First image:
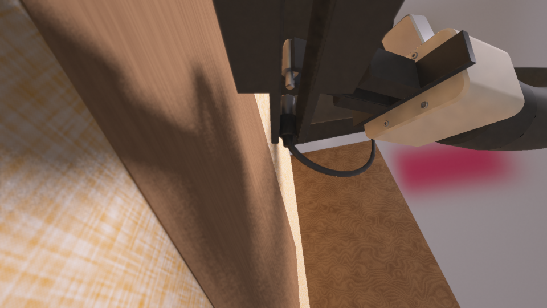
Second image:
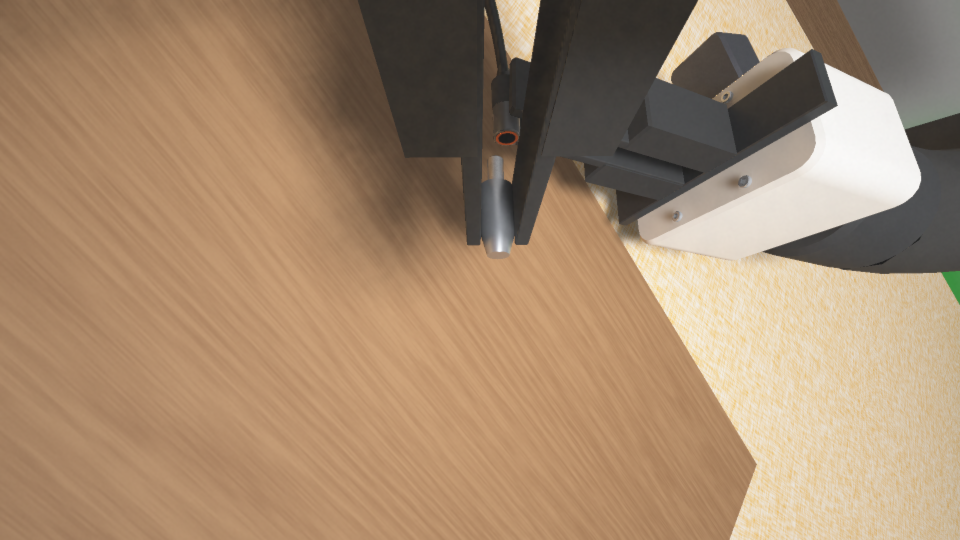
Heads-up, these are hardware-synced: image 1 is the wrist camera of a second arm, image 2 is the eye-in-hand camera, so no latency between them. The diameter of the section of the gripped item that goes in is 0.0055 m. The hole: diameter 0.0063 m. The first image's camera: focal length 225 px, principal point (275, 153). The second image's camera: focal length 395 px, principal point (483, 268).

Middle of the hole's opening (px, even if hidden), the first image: (287, 98)
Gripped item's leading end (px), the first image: (290, 87)
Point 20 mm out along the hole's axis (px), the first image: (286, 69)
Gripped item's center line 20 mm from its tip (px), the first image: (289, 61)
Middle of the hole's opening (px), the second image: (506, 138)
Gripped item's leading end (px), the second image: (495, 158)
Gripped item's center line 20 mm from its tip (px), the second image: (496, 211)
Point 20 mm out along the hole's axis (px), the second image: (509, 188)
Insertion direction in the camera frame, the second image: [-0.02, -0.95, 0.30]
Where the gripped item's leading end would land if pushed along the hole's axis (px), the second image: (494, 131)
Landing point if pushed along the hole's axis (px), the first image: (290, 103)
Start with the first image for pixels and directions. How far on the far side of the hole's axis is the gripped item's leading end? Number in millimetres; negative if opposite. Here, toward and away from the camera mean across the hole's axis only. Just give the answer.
6.1
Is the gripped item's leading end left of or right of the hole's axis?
Right
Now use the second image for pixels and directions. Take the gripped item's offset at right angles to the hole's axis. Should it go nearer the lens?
No
